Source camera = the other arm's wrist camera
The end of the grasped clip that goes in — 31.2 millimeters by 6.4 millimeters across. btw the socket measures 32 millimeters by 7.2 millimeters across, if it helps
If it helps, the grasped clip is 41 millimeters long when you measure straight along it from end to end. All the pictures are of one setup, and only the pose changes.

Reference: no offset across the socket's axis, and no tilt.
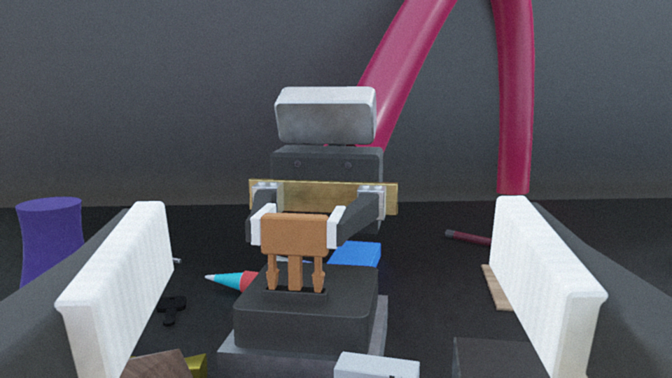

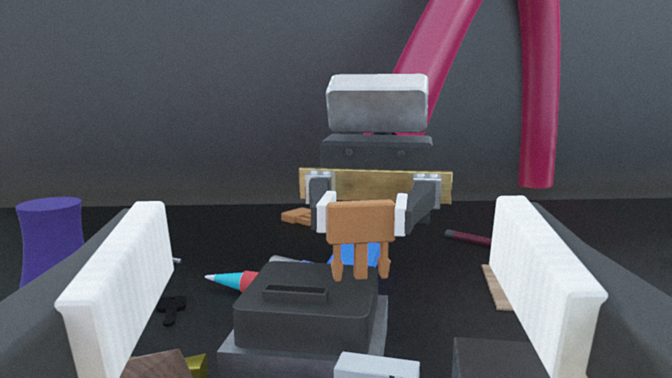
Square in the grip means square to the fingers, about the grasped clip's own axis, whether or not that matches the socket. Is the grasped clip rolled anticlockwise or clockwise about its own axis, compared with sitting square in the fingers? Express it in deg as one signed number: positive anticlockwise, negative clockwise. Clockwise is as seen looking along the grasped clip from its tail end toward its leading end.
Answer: 19
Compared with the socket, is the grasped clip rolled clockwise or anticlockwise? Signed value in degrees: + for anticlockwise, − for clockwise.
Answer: 19
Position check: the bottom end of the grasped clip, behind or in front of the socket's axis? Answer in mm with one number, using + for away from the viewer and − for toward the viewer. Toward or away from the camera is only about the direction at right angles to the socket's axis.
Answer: -4
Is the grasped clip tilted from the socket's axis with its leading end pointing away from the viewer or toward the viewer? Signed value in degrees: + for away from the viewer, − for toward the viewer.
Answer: 0
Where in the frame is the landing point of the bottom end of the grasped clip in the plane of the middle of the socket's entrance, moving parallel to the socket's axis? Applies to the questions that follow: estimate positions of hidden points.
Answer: (360, 291)

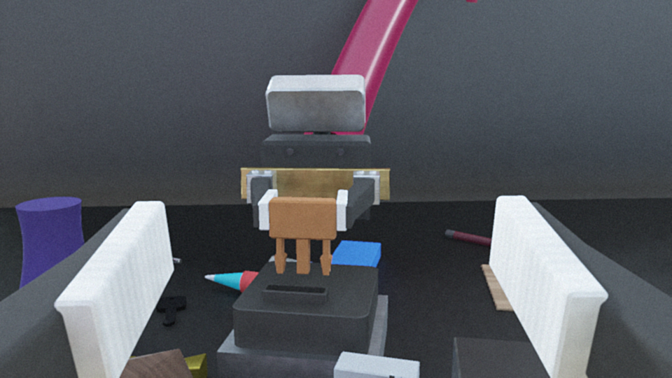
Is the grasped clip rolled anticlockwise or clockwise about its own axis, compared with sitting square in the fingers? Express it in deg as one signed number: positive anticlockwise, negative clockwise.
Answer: -3
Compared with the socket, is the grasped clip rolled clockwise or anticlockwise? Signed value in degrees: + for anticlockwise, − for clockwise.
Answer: 3
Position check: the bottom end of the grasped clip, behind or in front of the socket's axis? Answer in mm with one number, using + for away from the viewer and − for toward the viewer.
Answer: 4
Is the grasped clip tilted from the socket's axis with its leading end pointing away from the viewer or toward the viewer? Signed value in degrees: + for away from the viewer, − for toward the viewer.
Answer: 0
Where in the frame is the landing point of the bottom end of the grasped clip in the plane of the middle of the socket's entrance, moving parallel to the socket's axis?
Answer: (303, 285)

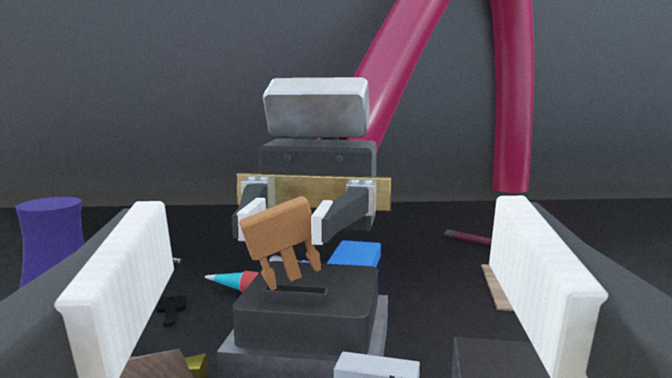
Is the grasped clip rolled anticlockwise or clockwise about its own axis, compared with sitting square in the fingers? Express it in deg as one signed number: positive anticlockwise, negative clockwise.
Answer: 30
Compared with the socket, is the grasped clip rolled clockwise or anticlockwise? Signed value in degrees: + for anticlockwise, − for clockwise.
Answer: 29
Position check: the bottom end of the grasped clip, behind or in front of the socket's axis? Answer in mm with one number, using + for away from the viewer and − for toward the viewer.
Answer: -5
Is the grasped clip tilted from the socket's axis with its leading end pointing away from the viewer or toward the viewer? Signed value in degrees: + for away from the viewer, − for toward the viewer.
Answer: 12
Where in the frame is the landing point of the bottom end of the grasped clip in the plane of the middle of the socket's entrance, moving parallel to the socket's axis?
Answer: (295, 292)

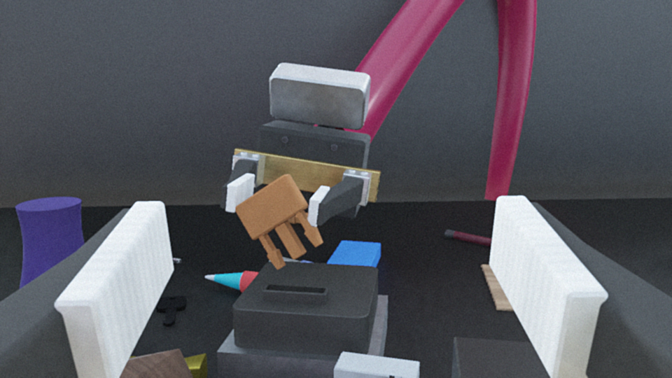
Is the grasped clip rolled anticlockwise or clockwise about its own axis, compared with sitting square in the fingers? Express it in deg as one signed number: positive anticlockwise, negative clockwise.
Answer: -9
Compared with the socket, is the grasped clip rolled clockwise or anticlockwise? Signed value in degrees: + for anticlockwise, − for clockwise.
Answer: -4
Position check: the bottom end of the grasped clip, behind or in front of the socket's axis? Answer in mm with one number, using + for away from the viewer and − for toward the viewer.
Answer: 0
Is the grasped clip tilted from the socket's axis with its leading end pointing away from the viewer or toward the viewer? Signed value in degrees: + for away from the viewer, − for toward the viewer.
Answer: -19
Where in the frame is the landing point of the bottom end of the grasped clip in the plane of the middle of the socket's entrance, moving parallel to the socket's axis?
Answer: (300, 288)

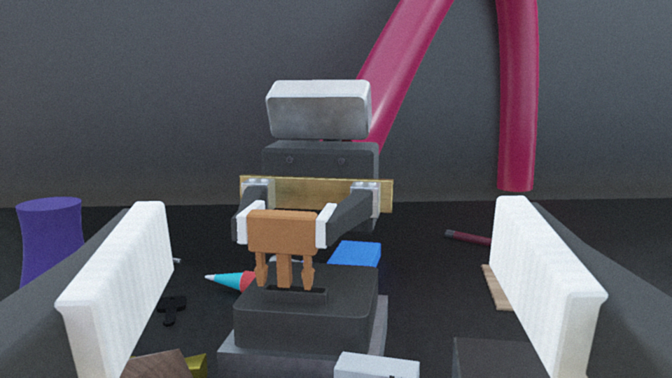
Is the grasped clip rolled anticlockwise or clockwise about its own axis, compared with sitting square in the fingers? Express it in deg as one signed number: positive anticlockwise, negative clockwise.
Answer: 0
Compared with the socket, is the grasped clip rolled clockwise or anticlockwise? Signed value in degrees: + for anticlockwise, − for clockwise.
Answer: -1
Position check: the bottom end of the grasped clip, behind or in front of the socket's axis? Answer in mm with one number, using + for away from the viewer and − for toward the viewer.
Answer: -6
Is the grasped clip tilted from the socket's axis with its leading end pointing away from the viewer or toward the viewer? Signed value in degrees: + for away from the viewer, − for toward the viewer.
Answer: 7
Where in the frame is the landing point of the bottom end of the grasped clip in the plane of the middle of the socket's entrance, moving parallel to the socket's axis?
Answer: (285, 293)

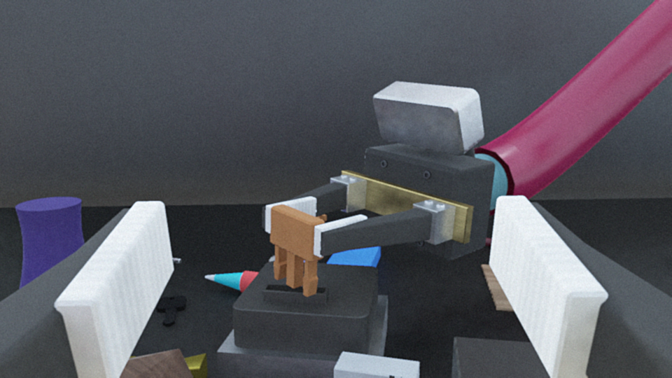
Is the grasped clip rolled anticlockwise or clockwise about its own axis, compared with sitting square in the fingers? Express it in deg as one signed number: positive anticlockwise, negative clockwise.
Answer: 0
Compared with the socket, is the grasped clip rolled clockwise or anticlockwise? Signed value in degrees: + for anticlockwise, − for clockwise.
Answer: -38
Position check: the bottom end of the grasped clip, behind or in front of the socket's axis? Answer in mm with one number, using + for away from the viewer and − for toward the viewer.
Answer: -2
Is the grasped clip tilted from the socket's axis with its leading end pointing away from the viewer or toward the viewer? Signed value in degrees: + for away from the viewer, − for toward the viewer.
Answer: 3
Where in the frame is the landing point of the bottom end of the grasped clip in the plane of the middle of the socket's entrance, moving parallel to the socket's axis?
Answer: (294, 290)

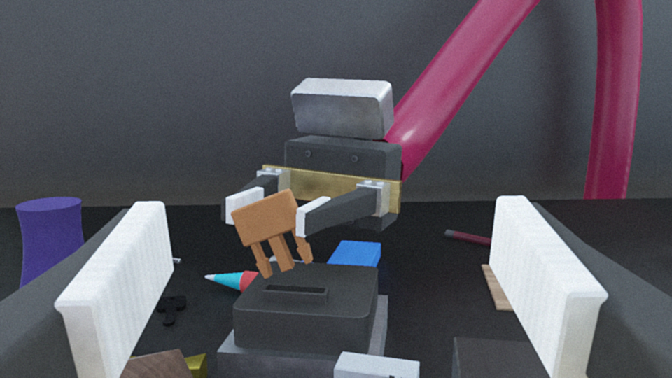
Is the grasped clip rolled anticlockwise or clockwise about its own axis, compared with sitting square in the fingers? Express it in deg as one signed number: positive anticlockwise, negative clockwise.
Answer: 14
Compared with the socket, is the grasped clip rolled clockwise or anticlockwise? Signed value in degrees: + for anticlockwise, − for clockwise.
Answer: -1
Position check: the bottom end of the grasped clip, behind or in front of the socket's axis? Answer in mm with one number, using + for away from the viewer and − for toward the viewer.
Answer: 6
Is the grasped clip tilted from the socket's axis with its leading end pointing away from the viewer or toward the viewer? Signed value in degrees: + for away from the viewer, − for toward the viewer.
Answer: -9
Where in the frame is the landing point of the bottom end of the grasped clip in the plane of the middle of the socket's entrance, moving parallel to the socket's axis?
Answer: (289, 284)
